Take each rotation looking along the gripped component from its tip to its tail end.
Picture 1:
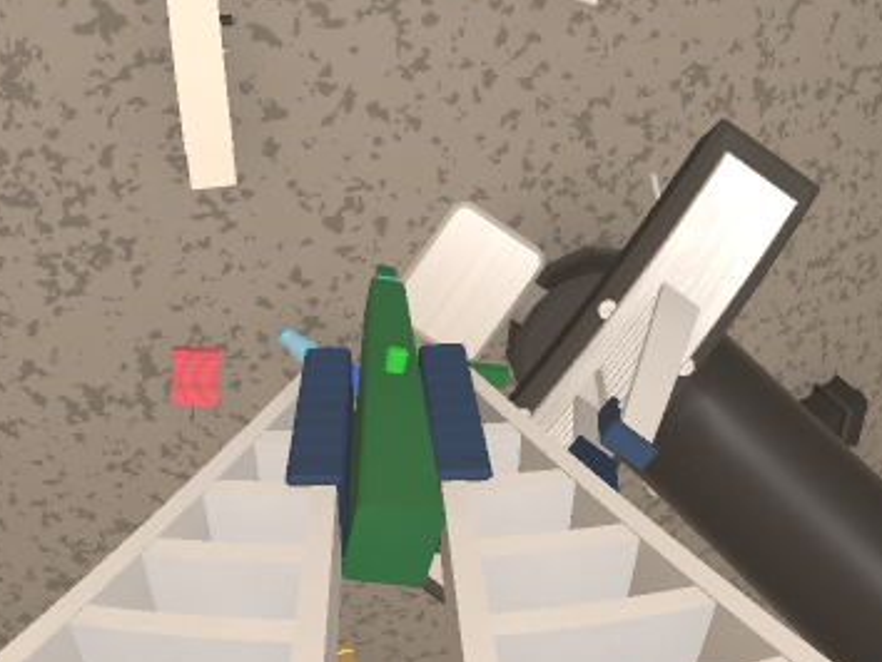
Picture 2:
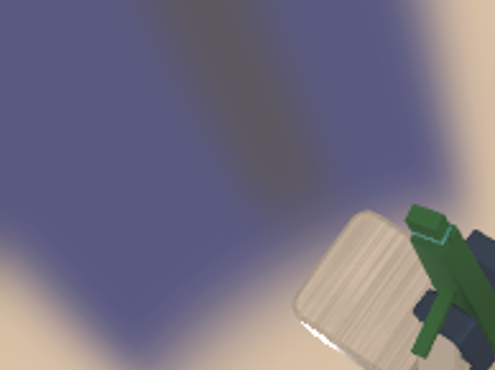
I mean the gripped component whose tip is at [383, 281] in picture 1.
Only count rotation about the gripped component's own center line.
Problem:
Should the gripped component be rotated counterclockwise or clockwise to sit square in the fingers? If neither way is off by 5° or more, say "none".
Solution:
clockwise
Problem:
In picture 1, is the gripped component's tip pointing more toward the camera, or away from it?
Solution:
away
